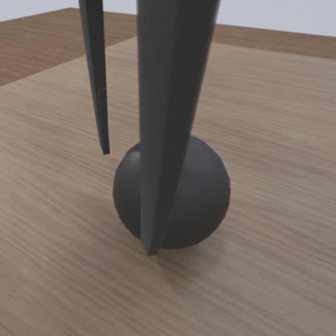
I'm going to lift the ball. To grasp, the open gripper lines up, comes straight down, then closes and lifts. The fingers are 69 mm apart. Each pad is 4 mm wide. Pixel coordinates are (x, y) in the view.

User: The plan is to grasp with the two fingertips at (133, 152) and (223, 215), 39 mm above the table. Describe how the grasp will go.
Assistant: It's held firmly, and lifts cleanly.
